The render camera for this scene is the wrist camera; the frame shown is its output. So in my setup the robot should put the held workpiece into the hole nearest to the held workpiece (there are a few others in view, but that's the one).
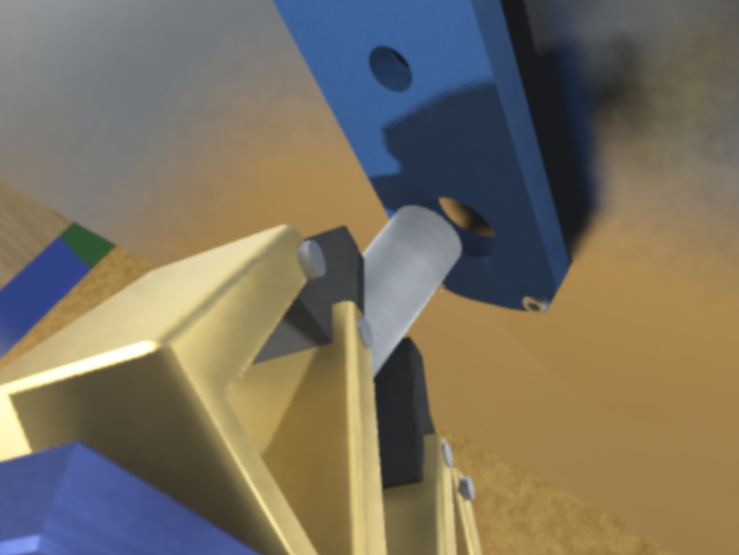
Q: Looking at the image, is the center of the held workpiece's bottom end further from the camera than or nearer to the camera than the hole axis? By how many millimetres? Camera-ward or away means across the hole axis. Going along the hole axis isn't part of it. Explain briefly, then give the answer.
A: Tip at (430, 231), hole at (458, 228)
Gap along the axis ≈ 1.9 mm
Pushed straight in, it lands at (434, 225)
Its miss has a component of 10.6 px further from the camera
Scale that way ≈ 2.66 px/mm
Offset = 10.6 / 2.66 = 4.0 mm
So: 4.0 mm further
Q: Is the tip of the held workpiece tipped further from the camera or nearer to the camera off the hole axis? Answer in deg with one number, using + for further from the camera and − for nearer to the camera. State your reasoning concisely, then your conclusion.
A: If it were straight, the held workpiece would be seen about 58° from end-on
It's seen about 57° from end-on
Its tail end leans 58 - 57 = 1° nearer to the camera, so its tip points further from the camera
So: 1
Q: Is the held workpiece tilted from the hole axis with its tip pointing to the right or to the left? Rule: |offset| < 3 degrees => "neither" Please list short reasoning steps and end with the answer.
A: Tip at (430, 231)
20 mm back along its center line: (377, 300)
If it were straight, that would be at (378, 303)
The difference has a component of 2.3 px to the left
At about 5.12 px/mm, that's 2.3 / 5.12 = 0.4 mm
Its tail end leans asin(0.4 / 20) = 1° that way, so its tip points to the right
So: neither
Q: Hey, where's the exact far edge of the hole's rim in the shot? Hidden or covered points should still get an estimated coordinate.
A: (445, 245)
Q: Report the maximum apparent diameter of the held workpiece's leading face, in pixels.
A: 66
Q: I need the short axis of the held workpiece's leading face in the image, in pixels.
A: 36
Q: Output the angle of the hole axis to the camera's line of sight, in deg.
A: 57
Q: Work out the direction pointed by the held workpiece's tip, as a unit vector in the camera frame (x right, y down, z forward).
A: [0.56, -0.72, 0.41]
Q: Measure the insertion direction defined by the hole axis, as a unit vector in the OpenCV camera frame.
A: [0.55, -0.74, 0.39]
